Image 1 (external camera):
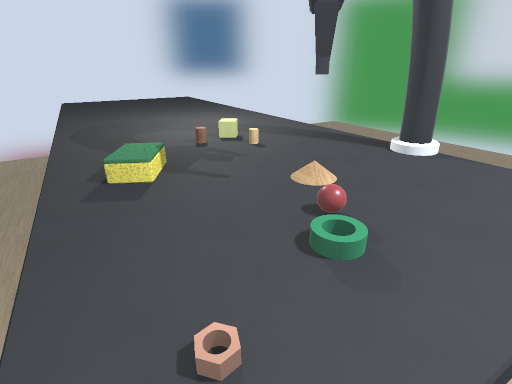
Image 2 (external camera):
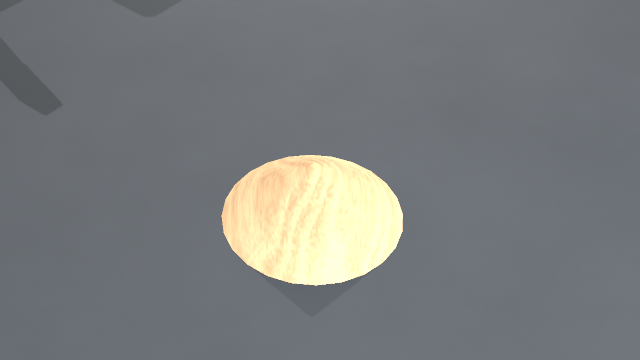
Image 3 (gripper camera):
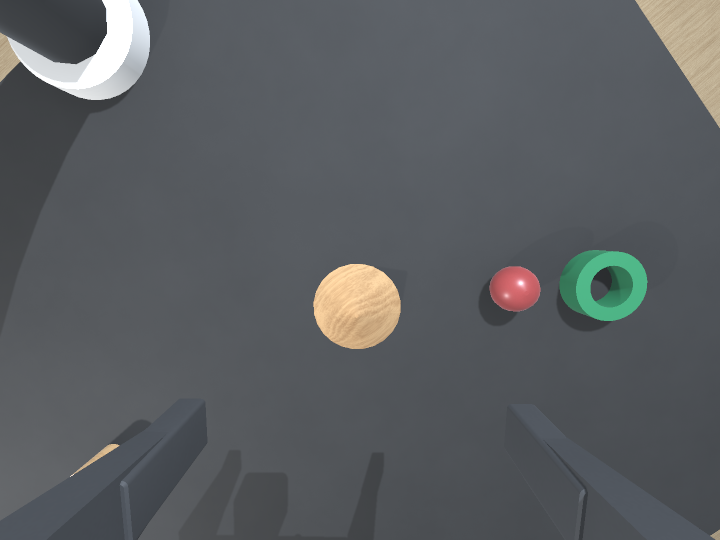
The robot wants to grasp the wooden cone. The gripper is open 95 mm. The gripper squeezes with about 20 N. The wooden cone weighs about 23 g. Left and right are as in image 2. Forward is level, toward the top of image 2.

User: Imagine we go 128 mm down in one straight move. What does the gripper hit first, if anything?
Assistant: Nothing
